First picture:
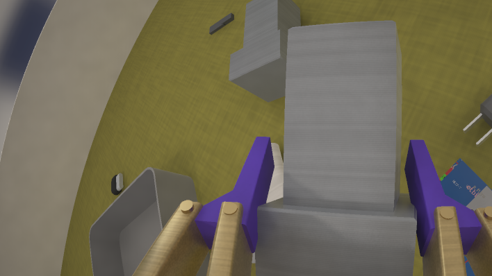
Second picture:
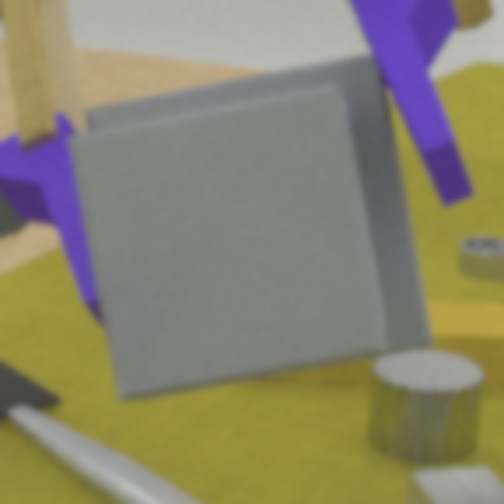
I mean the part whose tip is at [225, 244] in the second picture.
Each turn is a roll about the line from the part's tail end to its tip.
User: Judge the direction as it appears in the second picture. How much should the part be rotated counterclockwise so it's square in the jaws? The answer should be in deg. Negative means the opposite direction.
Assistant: 13.4

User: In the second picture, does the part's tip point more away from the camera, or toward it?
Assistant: Toward
